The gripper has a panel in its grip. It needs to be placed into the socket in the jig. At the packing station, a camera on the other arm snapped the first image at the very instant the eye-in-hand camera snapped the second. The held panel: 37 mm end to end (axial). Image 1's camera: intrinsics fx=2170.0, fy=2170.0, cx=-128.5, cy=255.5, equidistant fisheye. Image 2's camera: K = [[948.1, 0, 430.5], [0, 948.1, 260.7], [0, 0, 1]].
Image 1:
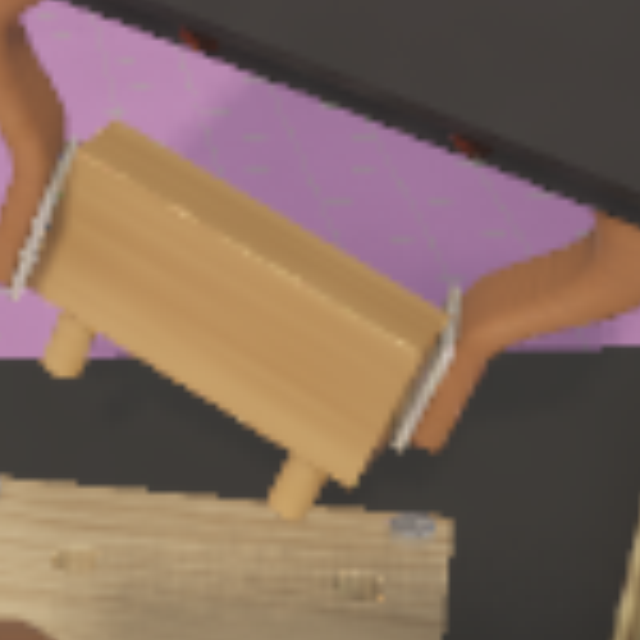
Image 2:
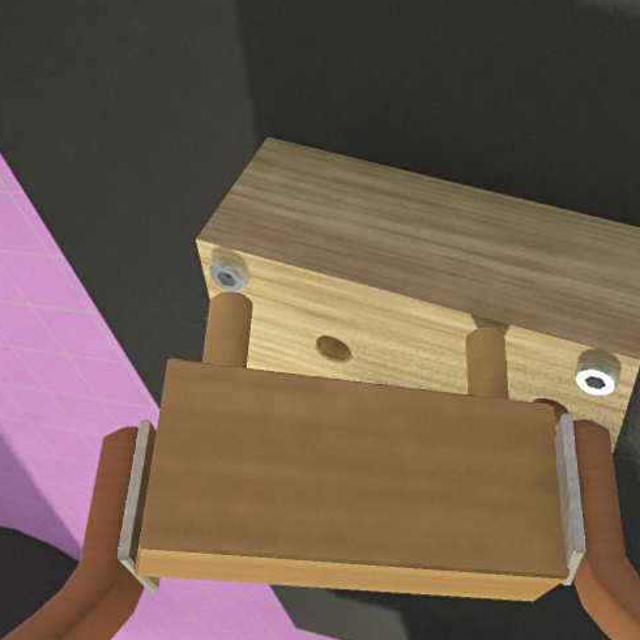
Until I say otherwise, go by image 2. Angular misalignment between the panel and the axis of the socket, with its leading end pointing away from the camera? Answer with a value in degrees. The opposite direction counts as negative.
-4

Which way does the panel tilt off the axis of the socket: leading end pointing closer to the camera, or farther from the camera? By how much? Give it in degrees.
closer, 4 deg

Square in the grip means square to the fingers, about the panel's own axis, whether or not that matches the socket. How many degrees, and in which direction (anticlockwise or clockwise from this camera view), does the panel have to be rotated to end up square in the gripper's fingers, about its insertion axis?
17°, anticlockwise

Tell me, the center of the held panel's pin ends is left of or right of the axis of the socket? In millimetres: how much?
left, 14.5 mm

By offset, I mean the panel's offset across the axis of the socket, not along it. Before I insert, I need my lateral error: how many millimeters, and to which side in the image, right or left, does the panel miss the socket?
14.5 mm, left

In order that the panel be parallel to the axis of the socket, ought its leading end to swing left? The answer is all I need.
no

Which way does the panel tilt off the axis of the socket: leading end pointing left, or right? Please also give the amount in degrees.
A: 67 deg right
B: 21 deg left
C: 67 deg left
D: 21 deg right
B

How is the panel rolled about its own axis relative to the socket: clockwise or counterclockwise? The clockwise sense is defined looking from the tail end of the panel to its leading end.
clockwise

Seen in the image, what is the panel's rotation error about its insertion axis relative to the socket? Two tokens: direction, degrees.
clockwise 17

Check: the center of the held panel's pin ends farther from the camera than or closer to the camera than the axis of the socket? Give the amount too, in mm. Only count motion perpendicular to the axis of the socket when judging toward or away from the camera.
closer, 18.4 mm

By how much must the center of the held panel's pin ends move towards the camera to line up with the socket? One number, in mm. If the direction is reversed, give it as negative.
-18.4

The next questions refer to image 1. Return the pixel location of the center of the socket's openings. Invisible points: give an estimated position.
(217, 572)

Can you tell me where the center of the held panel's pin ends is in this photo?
(172, 436)

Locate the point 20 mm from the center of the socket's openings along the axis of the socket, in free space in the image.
(222, 439)

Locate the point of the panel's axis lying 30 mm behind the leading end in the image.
(246, 272)

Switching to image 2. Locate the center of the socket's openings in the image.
(438, 380)

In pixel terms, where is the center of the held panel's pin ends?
(362, 318)

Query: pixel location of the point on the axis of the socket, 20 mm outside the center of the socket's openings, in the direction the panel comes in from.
(396, 482)

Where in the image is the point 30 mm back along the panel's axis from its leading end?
(356, 522)

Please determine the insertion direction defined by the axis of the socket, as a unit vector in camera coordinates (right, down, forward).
[0.32, -0.70, 0.64]

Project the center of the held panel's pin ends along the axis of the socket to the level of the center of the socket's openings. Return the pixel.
(382, 280)

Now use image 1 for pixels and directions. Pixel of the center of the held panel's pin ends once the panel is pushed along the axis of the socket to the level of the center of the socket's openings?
(171, 485)

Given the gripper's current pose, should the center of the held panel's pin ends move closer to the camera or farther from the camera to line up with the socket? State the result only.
closer

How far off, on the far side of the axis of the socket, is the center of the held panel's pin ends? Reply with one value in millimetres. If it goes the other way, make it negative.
22.5
